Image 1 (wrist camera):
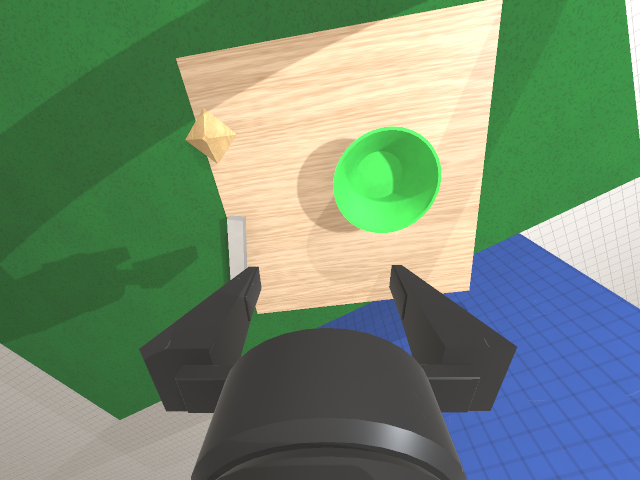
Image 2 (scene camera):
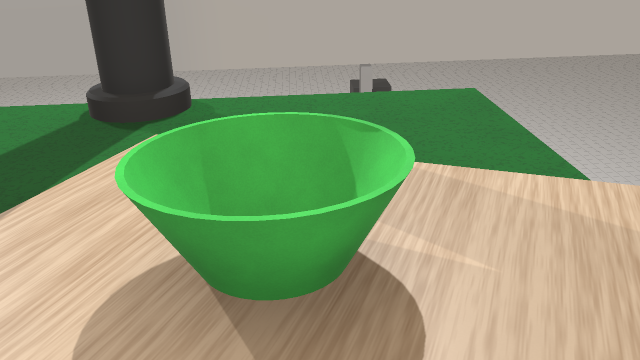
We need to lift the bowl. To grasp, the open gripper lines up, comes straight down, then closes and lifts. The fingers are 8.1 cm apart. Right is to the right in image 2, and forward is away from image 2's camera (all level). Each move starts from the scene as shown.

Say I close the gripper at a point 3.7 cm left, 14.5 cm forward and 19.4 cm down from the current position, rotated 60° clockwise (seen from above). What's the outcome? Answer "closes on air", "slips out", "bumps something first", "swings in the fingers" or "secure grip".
closes on air

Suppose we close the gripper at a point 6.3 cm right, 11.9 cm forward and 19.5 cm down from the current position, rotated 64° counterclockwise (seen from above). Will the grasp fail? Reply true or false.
true

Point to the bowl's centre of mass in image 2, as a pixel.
(271, 212)
